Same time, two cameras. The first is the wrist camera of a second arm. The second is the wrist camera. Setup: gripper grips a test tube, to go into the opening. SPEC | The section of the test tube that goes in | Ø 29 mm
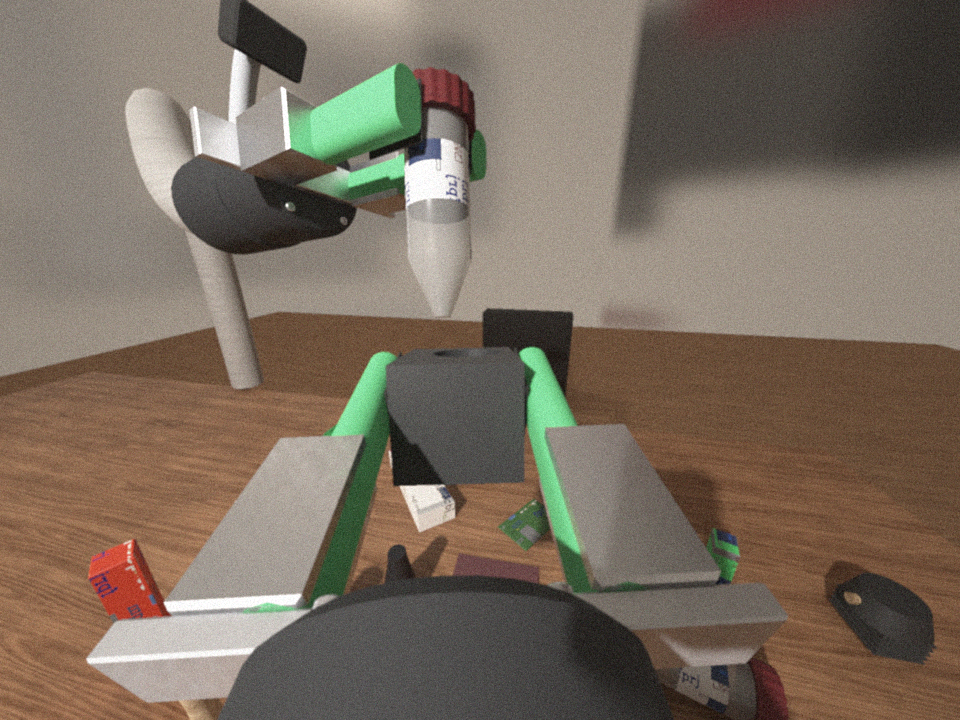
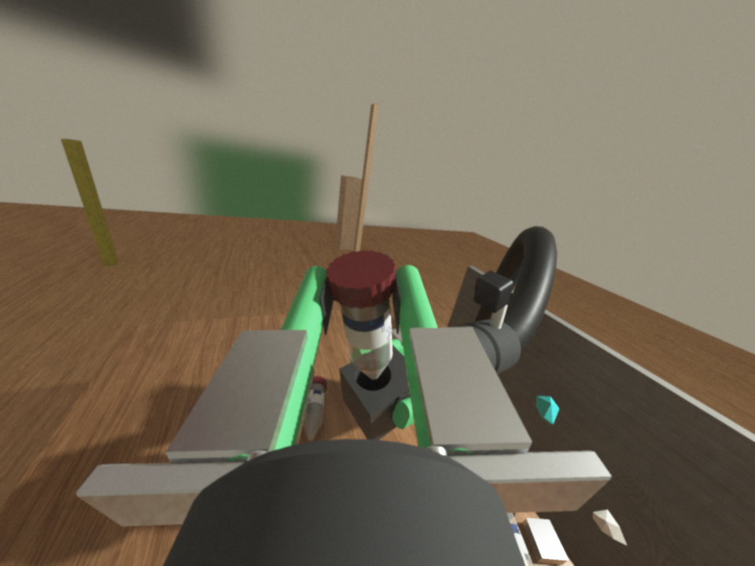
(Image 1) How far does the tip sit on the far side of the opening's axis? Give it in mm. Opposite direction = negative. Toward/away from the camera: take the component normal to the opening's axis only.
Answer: 7.1
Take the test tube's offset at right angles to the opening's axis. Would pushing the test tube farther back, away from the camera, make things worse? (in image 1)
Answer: Yes
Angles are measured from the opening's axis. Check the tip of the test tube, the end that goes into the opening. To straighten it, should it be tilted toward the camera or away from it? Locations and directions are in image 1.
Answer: Away from it
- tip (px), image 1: (442, 317)
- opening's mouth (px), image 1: (467, 352)
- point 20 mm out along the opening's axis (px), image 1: (465, 307)
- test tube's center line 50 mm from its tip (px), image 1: (438, 207)
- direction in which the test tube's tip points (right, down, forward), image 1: [0.03, 1.00, 0.05]
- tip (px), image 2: (373, 375)
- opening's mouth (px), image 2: (373, 374)
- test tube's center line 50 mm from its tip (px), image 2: (368, 328)
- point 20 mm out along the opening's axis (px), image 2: (372, 358)
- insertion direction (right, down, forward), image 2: [-0.01, 0.84, 0.55]
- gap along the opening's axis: 16.2 mm
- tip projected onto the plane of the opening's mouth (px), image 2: (374, 388)
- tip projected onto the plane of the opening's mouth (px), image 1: (444, 351)
